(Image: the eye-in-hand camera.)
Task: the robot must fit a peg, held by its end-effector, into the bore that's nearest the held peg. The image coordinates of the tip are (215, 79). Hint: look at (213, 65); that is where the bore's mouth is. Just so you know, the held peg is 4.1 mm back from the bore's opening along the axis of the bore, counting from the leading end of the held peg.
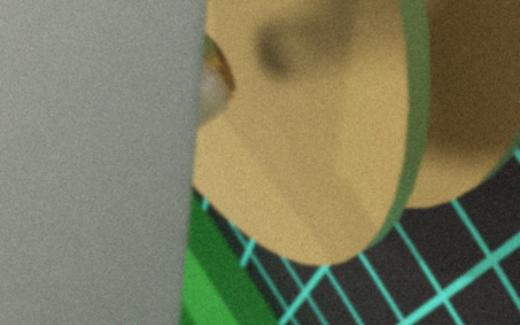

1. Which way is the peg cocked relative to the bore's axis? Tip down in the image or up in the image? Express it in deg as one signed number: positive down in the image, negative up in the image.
-6.4
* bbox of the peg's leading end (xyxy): [200, 60, 229, 99]
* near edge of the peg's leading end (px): (221, 77)
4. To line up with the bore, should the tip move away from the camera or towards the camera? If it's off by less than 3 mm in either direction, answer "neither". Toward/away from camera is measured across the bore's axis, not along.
away
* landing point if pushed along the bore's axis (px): (240, 67)
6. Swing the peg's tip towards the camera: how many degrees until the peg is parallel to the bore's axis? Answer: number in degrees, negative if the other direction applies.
-2.1
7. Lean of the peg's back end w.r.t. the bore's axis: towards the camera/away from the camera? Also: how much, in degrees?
2.1° away
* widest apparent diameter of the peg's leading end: 46 px
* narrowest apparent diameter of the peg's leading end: 14 px
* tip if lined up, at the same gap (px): (188, 77)
